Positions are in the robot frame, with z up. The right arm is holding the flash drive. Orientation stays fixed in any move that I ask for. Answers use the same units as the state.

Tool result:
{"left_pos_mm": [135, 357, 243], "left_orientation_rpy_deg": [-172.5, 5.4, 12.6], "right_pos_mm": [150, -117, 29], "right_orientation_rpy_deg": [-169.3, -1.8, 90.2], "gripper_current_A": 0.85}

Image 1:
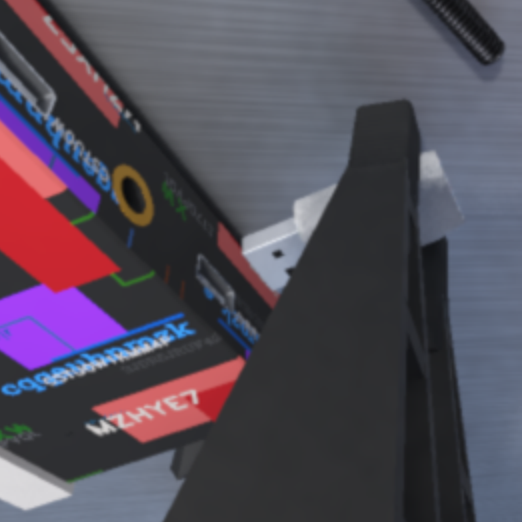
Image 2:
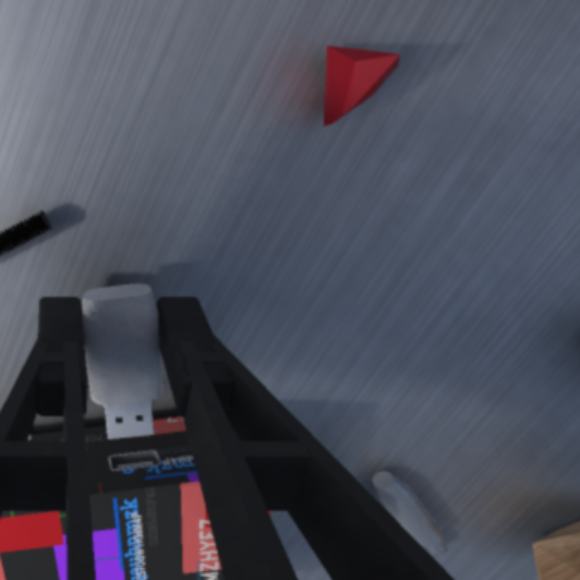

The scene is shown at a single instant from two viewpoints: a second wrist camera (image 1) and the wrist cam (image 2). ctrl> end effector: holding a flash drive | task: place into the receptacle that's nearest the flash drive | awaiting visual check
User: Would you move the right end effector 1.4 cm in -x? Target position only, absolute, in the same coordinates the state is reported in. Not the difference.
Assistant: [136, -117, 29]
